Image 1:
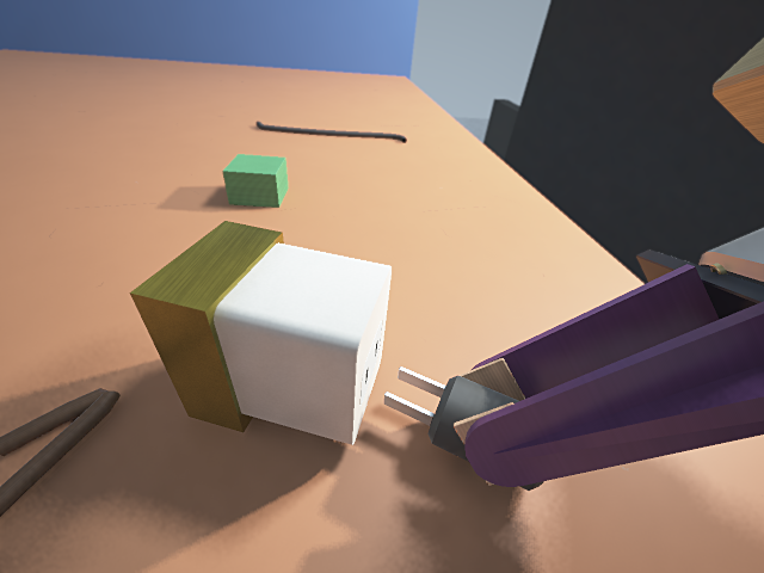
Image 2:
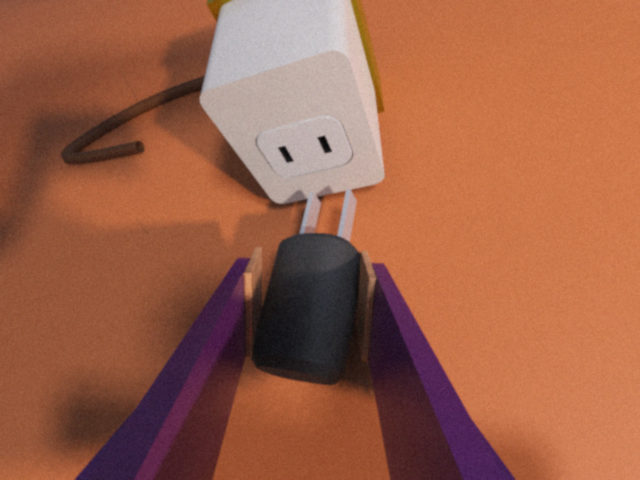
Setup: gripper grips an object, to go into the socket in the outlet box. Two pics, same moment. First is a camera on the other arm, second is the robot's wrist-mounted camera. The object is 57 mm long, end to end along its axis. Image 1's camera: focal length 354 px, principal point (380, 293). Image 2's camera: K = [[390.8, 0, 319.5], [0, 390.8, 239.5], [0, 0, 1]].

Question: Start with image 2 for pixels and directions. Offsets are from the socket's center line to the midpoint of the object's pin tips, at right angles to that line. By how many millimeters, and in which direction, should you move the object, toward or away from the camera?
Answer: 13 mm toward the camera
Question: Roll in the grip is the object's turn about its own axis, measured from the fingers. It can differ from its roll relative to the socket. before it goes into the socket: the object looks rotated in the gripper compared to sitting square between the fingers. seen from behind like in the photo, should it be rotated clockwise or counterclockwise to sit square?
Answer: clockwise
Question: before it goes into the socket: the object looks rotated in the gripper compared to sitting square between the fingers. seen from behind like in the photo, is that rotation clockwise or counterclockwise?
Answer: counterclockwise
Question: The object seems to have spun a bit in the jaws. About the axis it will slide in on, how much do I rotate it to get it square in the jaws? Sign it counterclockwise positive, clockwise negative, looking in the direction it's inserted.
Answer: -24°
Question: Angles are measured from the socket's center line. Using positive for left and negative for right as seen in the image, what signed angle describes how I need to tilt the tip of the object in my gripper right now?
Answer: 11°
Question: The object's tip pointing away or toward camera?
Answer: toward
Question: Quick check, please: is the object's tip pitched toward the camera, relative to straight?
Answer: Yes
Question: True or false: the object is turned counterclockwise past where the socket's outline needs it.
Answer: True
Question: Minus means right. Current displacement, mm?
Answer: -9 mm
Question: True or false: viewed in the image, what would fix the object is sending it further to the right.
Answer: False
